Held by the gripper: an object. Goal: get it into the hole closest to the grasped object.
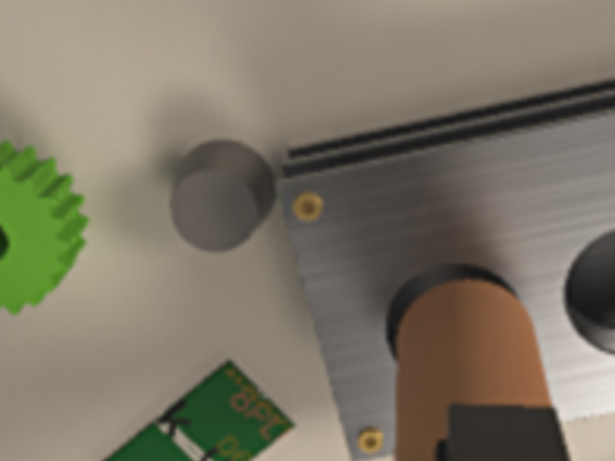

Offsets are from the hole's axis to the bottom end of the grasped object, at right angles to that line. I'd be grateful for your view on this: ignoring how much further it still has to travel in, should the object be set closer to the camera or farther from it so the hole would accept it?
closer
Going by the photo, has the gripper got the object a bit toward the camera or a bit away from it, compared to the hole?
A bit away from the camera, 1.2 mm.
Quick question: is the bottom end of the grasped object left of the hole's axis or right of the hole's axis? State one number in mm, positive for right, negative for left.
2.0
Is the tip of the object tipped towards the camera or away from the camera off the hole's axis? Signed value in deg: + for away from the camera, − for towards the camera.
-1
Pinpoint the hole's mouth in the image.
(455, 328)
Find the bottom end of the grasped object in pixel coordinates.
(466, 343)
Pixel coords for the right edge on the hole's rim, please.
(525, 321)
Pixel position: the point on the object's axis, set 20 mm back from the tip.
(471, 390)
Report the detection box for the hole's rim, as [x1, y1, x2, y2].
[385, 263, 525, 391]
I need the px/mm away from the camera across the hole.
4.4
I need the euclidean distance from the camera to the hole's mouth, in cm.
24.1 cm
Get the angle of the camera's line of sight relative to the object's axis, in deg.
26°
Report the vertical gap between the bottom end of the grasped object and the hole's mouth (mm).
5.3 mm
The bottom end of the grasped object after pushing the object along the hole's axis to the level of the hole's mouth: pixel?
(465, 333)
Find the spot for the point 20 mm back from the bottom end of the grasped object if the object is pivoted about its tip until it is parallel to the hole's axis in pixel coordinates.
(471, 388)
